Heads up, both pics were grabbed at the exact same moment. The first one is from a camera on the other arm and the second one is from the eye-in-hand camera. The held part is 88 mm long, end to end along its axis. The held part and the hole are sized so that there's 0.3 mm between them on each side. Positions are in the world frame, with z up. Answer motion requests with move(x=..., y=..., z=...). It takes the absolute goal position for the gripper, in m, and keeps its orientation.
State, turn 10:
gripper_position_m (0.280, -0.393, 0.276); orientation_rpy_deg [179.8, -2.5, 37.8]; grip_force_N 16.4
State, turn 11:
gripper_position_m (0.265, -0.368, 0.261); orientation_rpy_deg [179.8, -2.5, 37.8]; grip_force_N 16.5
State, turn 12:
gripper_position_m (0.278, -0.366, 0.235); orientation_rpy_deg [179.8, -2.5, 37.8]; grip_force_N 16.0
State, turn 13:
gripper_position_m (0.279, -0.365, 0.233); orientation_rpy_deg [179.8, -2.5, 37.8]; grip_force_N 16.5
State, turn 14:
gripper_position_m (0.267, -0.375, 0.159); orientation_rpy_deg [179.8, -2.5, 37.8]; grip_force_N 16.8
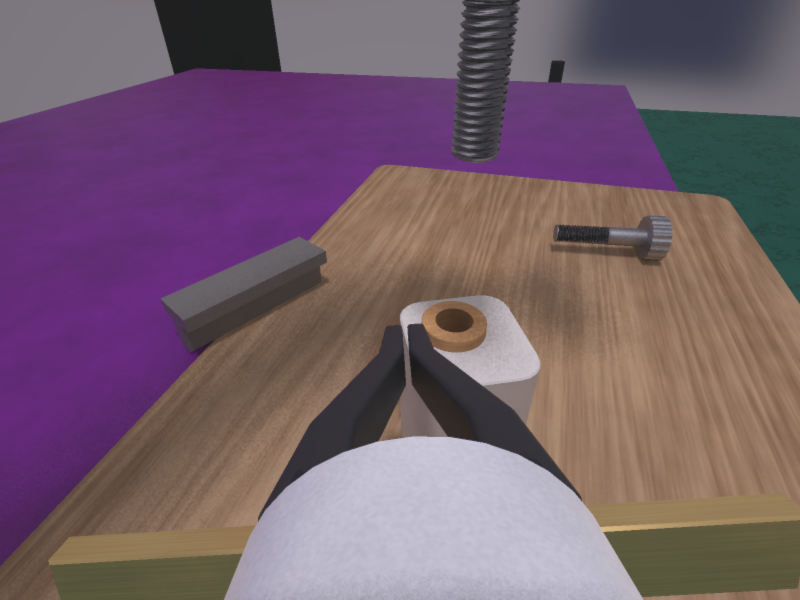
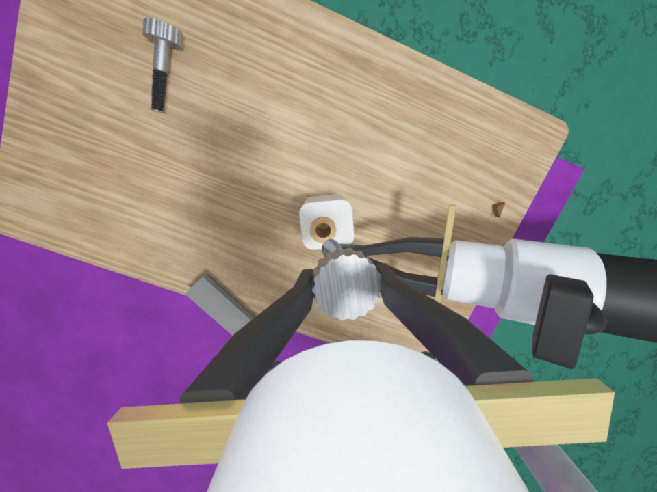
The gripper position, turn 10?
(0.280, -0.393, 0.276)
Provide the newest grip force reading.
16.8 N
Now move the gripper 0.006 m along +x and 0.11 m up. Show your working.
Now at (0.267, -0.375, 0.159)
Move by (0.006, 0.000, 0.110)
x: 0.267 + 0.006 = 0.273
y: -0.375 + 0.000 = -0.375
z: 0.159 + 0.110 = 0.269
Answer: move(x=0.273, y=-0.375, z=0.269)
